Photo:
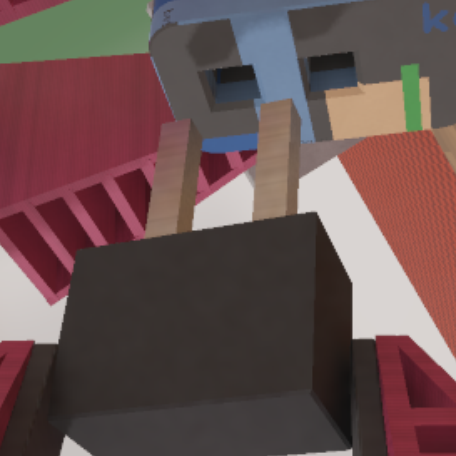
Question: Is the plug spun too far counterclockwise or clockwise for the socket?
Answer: Counterclockwise
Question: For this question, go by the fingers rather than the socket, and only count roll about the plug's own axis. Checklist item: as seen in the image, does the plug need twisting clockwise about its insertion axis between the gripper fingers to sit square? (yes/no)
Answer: Yes
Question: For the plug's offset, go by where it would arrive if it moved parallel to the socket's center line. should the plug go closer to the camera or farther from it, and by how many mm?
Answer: farther from the camera, 2 mm
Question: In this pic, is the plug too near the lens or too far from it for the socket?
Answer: Too near
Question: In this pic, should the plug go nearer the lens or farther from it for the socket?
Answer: Farther
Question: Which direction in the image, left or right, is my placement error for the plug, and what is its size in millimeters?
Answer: Left, 6 mm
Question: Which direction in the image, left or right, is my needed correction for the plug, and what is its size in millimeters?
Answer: Right, 6 mm
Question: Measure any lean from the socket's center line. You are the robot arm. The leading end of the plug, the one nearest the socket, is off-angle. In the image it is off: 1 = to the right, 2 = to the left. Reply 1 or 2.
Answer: 1
